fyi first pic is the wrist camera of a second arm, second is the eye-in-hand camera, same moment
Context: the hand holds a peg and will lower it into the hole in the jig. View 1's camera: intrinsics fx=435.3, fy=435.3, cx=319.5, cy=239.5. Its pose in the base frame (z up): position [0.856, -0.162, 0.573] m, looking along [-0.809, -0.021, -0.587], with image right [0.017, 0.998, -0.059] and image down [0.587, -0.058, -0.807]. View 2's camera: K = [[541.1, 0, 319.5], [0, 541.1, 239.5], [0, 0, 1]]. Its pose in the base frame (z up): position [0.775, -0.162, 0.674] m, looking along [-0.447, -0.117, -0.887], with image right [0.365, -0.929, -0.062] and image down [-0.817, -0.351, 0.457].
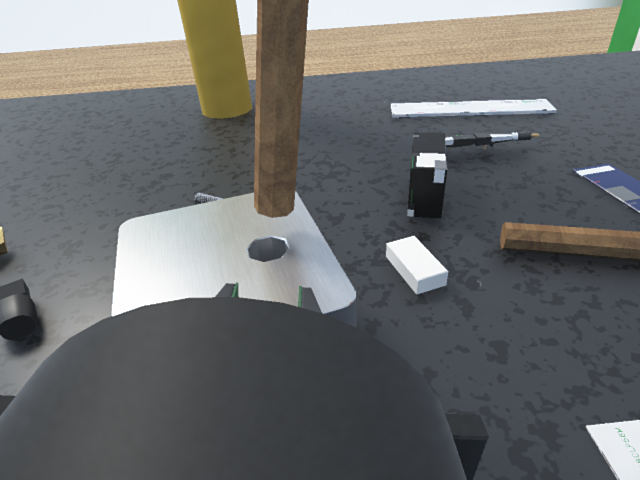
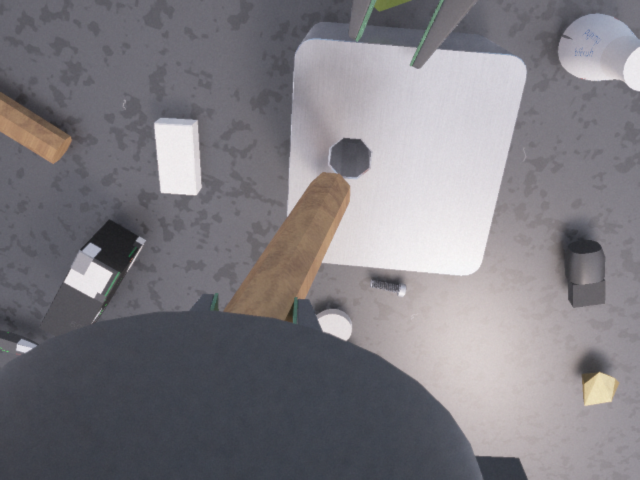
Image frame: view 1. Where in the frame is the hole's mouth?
[267, 248]

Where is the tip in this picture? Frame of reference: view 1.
[273, 207]

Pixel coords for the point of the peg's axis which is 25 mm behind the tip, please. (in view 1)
[276, 153]

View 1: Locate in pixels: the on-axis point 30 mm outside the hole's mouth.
[257, 186]

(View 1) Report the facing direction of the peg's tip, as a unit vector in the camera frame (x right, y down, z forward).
[-0.09, 0.84, 0.53]

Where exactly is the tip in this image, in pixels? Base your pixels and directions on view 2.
[330, 191]

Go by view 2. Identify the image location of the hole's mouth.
[350, 158]

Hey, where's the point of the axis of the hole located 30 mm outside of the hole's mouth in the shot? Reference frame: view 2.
[349, 185]

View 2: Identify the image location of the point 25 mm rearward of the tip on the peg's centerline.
[315, 217]

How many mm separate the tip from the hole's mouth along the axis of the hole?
13 mm

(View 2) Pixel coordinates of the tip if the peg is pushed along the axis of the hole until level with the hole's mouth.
[331, 180]

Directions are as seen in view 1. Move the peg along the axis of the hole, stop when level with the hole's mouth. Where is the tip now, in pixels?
[277, 231]

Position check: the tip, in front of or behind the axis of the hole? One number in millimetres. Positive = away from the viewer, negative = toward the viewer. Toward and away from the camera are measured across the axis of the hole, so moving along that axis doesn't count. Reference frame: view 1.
11

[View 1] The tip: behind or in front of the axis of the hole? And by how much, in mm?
11 mm behind

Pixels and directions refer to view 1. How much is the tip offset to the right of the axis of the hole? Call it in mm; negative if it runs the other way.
5

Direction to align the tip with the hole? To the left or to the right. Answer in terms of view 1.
left

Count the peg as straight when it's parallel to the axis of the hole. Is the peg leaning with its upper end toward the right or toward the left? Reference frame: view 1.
Its upper end is leaning toward the right.

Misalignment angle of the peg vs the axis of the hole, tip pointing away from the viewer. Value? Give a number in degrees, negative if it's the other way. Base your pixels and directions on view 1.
-2

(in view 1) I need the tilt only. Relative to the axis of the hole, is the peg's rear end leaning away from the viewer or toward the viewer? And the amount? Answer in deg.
2° away
